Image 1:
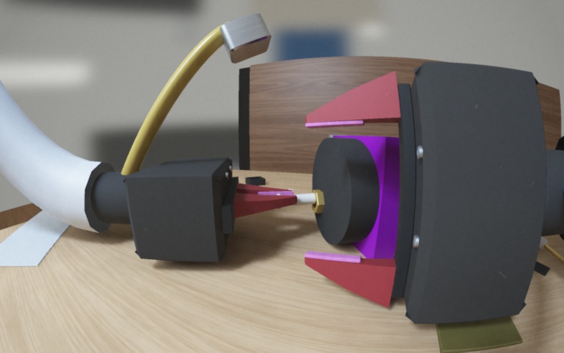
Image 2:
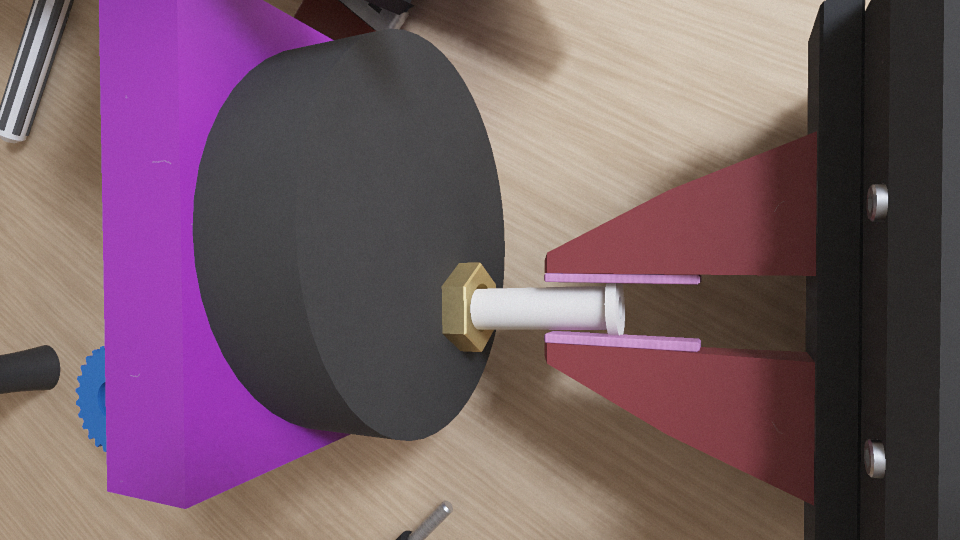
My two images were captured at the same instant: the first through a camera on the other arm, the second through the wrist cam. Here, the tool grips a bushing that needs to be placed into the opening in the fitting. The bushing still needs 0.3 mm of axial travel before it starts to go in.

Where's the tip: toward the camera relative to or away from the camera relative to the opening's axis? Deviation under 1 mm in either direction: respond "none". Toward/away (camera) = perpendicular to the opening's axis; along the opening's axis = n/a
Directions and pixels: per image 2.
Toward
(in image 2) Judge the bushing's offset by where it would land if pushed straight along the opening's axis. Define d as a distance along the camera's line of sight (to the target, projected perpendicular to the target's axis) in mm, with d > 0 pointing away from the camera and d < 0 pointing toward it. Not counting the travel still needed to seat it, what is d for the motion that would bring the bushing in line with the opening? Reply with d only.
2.6
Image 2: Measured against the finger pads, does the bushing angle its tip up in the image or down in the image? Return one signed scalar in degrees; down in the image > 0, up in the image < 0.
2.4
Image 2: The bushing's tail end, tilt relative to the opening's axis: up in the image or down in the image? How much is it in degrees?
Up, 1.6 degrees
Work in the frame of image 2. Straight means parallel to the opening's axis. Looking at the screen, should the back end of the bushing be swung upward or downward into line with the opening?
downward
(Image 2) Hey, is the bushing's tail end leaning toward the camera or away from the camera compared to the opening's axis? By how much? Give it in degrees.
Away, 1.0 degrees
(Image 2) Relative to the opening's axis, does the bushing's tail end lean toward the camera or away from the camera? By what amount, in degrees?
Away, 1.0 degrees
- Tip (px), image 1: x=314, y=198
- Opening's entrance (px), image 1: x=314, y=201
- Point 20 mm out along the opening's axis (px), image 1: x=290, y=202
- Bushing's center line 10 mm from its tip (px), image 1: x=302, y=199
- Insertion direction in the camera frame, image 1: [0.99, -0.03, 0.16]
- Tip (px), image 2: x=478, y=309
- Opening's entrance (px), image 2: x=482, y=307
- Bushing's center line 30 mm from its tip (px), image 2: x=616, y=307
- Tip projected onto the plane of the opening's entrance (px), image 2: x=477, y=309
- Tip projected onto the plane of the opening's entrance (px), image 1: x=314, y=198
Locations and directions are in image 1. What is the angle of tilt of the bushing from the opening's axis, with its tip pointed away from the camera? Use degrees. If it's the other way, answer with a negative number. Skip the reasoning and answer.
1.1
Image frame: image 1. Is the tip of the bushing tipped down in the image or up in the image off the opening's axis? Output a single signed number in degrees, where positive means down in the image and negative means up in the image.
-1.5
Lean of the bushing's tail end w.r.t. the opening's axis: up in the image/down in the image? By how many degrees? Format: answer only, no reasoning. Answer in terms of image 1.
Down, 1.5 degrees
